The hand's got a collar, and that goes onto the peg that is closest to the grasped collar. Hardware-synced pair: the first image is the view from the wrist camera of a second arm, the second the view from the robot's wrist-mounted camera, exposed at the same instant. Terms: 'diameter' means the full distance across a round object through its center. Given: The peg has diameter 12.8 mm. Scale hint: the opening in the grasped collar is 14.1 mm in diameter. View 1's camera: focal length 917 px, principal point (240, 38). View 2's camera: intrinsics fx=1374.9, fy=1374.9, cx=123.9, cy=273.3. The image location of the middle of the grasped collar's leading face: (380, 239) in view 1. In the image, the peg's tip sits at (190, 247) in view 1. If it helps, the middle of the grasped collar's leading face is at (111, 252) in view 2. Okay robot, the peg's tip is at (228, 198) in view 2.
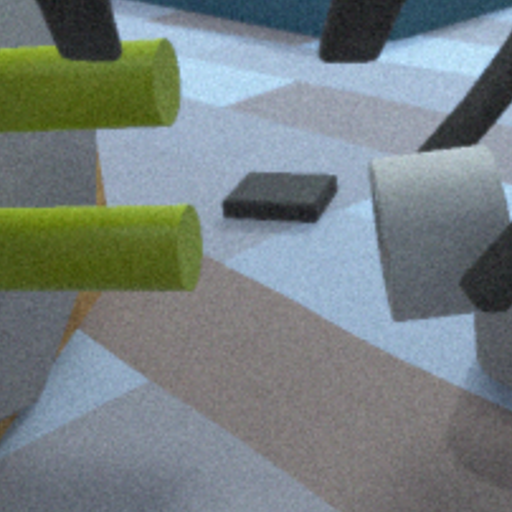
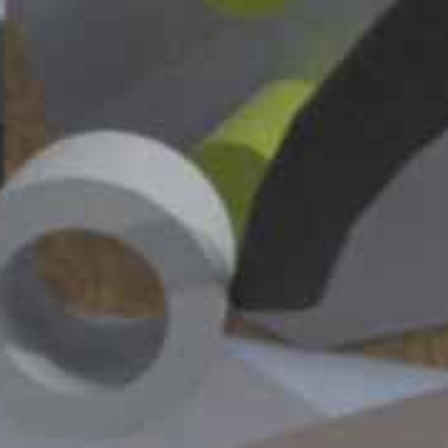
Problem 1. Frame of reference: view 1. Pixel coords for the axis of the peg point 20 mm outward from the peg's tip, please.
(322, 246)
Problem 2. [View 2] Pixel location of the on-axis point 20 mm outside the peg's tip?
(176, 256)
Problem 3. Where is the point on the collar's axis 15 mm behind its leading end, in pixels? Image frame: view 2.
(82, 309)
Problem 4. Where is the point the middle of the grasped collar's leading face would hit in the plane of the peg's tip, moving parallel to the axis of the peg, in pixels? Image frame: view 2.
(197, 169)
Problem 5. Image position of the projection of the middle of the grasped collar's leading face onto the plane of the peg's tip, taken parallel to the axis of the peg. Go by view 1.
(181, 241)
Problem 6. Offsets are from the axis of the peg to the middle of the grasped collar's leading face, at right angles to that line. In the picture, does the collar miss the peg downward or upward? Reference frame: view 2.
It misses upward in the picture.
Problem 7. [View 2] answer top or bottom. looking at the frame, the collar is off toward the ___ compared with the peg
top
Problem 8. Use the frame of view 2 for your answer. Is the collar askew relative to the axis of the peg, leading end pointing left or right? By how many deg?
Left, 10°
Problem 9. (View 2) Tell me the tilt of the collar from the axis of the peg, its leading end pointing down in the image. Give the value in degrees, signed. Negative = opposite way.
2
